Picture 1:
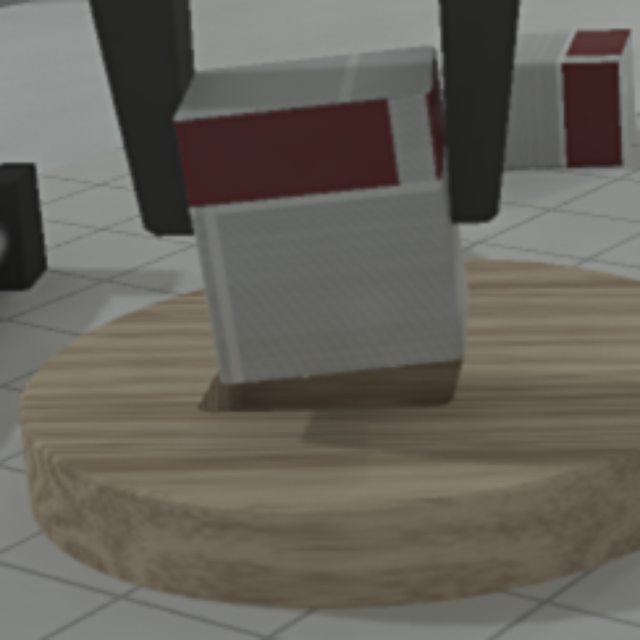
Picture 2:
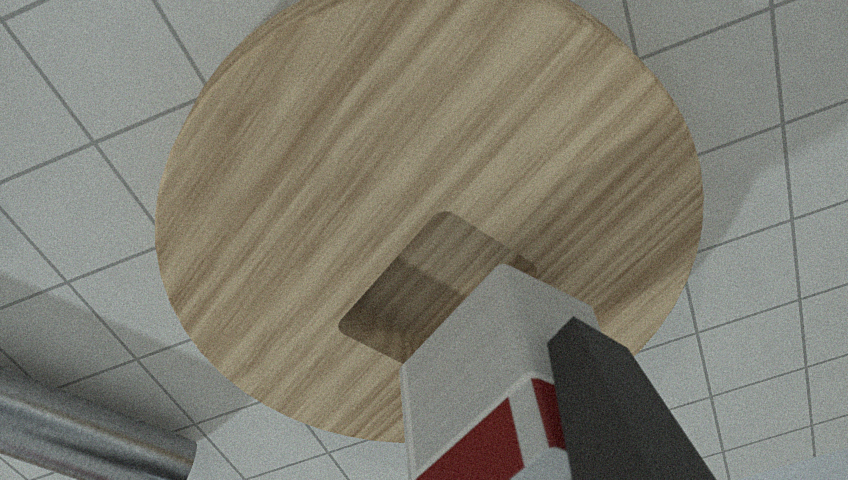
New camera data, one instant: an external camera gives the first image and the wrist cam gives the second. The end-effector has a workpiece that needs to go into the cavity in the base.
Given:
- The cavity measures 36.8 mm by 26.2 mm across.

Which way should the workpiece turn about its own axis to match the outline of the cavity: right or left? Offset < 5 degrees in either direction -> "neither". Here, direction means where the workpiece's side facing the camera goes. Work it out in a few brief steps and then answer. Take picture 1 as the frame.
Across its leading end, its midline runs from (229, 351) to (467, 326)
Matched to the cavity, that would run from (230, 348) to (467, 329)
So it's rolled about 3° right
Answer: neither
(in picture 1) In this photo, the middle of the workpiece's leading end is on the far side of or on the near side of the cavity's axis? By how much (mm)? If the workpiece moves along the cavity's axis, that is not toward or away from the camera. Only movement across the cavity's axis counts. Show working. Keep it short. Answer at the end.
Picture 1: leading end at (348, 339), cavity at (335, 377)
Picture 2: leading end at (493, 340), cavity at (436, 299)
Let g be the gap along the axis, d the offset away from picture 1's camera, and s the offset to the right in picture 1
s ≈ 2.3 mm
In picture 1 it looks 5.3 mm out along the axis: 0.94 g + 0.34 d = 5.3
In picture 2 it looks 10.1 mm across the axis (right is positive): -0.82 d + 0.57 s = 10.1
Solving: g = 9.5 mm, d = -10.7 mm
Answer: 10.7 mm to the near side
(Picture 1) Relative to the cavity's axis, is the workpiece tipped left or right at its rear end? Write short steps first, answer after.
Leading end at (348, 339)
30 mm back along its center line: (317, 139)
If it were straight, that would be at (332, 134)
The difference has a component of 15.1 px left
At about 7.29 px/mm, that's 15.1 / 7.29 = 2.1 mm
Its rear end leans asin(2.1 / 30) = 4° that way, so its leading end points right
Answer: left
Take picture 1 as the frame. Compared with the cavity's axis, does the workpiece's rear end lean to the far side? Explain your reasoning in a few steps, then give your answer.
If it were straight, the workpiece would be seen about 71° from end-on
It's seen about 68° from end-on
Its rear end leans 71 - 68 = 3° to the near side, so its leading end points to the far side
Answer: no
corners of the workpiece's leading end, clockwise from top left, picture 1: (238, 320), (469, 295), (465, 359), (219, 385)
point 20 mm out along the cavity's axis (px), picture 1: (325, 248)
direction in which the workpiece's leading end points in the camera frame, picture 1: [0.11, 0.93, 0.36]
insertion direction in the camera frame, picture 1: [0.04, 0.95, 0.30]
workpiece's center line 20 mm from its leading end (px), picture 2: (512, 424)
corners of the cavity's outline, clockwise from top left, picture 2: (442, 205), (543, 269), (431, 378), (332, 328)
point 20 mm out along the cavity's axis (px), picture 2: (445, 369)
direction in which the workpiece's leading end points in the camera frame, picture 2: [-0.09, -0.63, 0.77]
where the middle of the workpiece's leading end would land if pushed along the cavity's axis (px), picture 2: (486, 308)
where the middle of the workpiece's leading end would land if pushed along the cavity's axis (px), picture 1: (353, 401)
